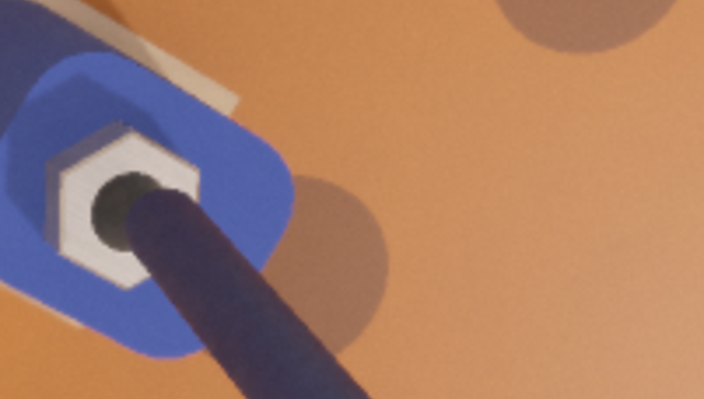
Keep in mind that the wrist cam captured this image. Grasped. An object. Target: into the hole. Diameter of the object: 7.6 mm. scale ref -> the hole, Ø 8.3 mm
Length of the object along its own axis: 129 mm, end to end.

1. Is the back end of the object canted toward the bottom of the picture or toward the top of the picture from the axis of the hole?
Down

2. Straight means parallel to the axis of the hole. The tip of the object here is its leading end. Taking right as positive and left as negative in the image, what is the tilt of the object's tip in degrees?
2°

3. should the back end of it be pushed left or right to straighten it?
right

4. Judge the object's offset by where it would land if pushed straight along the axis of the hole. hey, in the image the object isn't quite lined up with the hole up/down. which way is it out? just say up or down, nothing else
up

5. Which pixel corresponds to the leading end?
[163, 226]

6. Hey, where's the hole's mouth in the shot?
[131, 212]

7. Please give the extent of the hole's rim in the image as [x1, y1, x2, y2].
[90, 172, 171, 252]

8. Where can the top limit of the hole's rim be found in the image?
[129, 172]

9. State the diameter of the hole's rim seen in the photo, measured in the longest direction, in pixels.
83 px

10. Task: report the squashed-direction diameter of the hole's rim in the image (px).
78 px

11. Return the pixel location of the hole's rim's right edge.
[171, 208]

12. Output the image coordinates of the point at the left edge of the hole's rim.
[90, 216]

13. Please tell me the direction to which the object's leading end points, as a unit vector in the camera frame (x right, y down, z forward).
[-0.38, -0.32, 0.87]

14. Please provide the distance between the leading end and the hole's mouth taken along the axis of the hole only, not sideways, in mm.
16 mm

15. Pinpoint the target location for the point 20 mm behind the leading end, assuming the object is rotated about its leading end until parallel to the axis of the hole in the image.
[230, 281]

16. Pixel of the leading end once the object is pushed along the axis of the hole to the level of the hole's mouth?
[117, 188]
